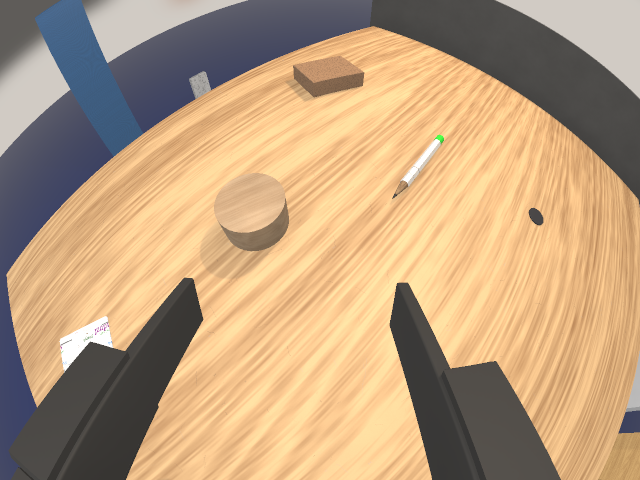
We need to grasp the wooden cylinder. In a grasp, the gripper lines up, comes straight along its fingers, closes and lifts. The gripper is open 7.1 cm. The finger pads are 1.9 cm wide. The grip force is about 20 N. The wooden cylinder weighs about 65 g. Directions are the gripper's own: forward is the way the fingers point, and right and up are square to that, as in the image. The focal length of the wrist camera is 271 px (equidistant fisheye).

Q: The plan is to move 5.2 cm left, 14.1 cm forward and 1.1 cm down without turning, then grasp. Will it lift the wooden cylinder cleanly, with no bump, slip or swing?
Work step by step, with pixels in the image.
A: Open fingertips: (212, 217) and (290, 217)
Their height above the table: 2.6 cm
Way in: clear.
The fingers overlap it by 2.0 cm from their tips.
Width at the pads: 6.1 cm
Once gripped, the pads press on it about 15° from head-on.
Weight: about 65 g
Center of mass: (252, 211)
The pads can hold that.
Answer: Yes.

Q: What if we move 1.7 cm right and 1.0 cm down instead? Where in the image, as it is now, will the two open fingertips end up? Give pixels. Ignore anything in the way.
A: (244, 324) and (430, 324)

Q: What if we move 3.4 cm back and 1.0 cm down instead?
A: (168, 388) and (410, 402)

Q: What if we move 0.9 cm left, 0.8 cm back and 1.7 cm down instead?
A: (181, 345) and (366, 356)

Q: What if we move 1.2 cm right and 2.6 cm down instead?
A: (239, 353) and (411, 354)
